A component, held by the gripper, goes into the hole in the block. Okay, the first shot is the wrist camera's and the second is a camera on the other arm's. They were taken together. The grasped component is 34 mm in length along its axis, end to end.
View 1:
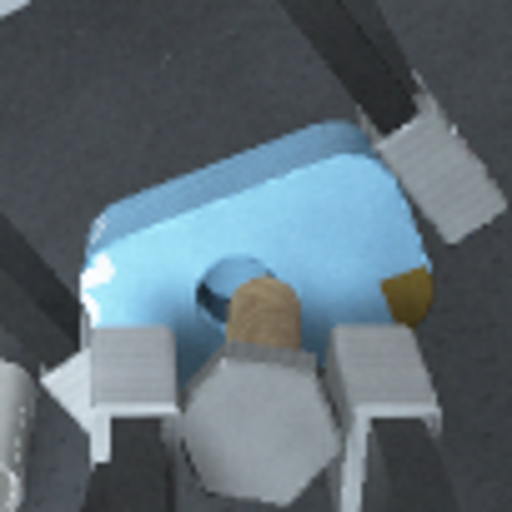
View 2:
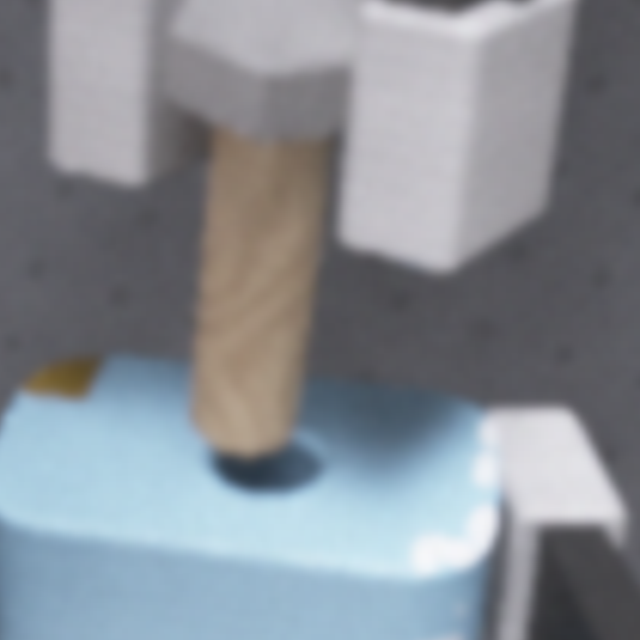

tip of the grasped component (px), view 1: [264, 309]
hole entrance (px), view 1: [237, 293]
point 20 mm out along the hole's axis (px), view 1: [247, 361]
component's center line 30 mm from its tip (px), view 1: [258, 417]
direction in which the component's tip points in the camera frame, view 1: [0.17, -0.37, 0.91]
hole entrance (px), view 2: [266, 459]
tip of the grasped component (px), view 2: [242, 419]
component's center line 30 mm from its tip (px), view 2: [282, 68]
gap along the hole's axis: 1.8 mm
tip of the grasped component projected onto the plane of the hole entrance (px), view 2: [242, 438]
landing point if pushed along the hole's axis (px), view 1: [263, 304]
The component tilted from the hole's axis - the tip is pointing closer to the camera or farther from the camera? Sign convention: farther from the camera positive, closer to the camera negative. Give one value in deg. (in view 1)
1.3
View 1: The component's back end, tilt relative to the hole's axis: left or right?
left
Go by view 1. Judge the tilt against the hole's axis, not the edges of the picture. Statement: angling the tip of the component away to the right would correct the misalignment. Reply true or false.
false
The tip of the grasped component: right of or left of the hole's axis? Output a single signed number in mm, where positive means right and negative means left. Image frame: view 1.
2.8
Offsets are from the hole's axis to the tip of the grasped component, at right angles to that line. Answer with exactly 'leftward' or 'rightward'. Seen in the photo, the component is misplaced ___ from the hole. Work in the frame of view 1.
rightward
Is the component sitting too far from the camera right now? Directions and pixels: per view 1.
Yes
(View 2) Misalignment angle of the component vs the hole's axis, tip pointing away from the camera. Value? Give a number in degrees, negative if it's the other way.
3.0
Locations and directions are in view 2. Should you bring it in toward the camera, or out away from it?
In toward the camera
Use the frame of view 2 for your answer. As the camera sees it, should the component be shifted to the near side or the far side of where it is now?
the near side
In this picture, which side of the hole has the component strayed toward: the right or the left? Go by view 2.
It has strayed toward the left.
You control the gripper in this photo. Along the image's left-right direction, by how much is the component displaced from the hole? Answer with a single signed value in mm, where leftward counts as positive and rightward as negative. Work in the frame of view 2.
+1.9 mm
